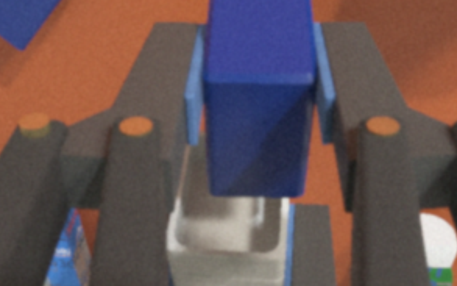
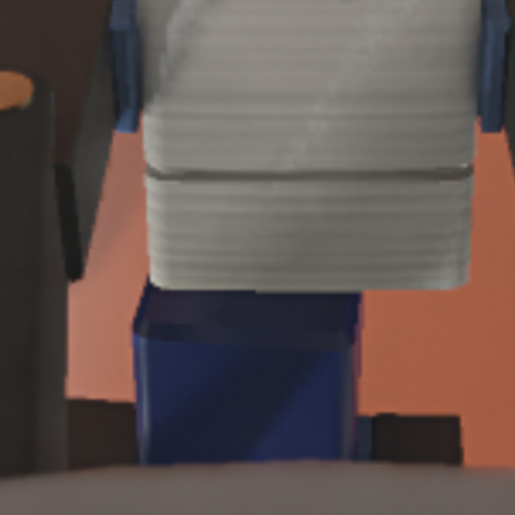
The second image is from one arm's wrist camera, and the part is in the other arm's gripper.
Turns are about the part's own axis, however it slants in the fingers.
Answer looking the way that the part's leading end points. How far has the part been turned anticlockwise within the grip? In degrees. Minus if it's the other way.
0

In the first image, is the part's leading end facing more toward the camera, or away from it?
away
